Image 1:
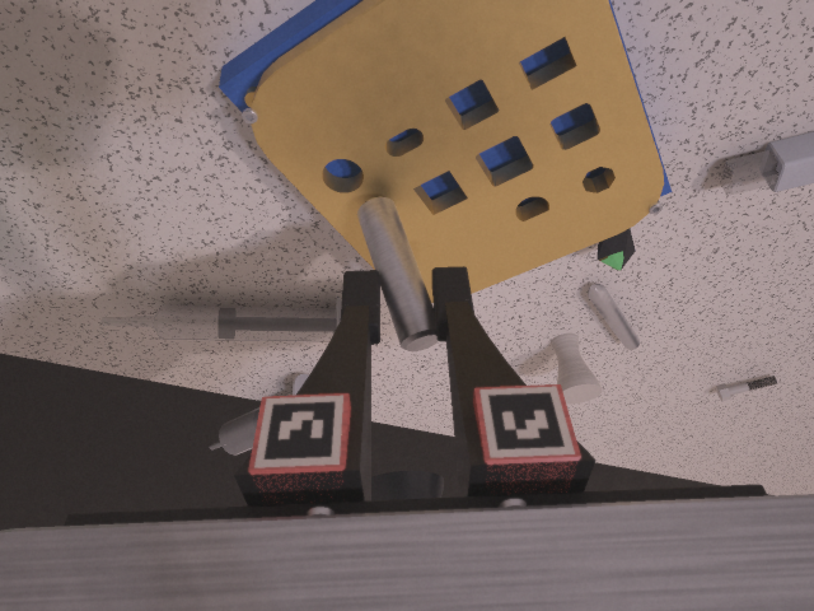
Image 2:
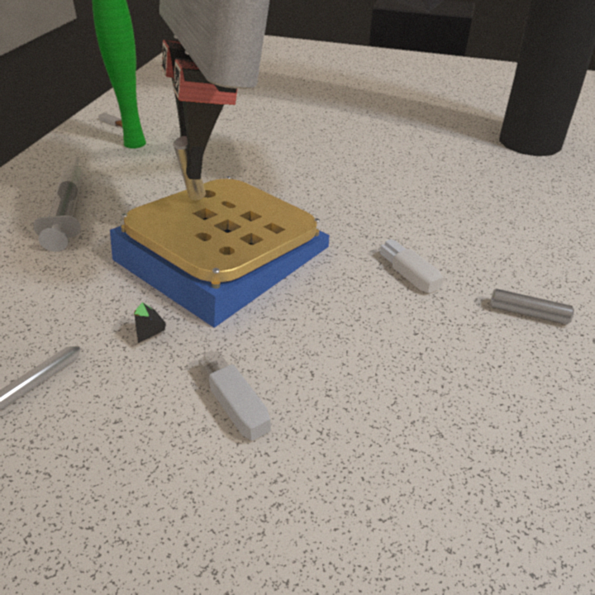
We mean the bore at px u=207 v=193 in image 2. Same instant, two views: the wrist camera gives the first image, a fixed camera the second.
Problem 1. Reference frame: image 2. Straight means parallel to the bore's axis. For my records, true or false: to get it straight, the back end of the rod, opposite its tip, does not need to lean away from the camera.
False

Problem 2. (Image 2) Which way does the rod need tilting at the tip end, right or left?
Left

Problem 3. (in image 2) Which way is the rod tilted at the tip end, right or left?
Right

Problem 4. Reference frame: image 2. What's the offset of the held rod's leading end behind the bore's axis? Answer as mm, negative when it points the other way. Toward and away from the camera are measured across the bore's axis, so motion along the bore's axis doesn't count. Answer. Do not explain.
-10.4

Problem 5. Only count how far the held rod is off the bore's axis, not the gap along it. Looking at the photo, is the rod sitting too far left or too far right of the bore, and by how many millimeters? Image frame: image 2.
Too far left, 6.7 mm
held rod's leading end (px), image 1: (375, 207)
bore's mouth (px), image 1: (342, 176)
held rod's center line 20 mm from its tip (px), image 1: (394, 262)
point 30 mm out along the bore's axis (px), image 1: (337, 248)
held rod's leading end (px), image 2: (197, 195)
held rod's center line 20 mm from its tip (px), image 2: (191, 173)
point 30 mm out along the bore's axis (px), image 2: (207, 152)
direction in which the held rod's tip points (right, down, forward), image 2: [0.05, 0.56, 0.82]
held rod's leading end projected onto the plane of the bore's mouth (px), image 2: (197, 200)
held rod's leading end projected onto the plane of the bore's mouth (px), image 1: (375, 198)
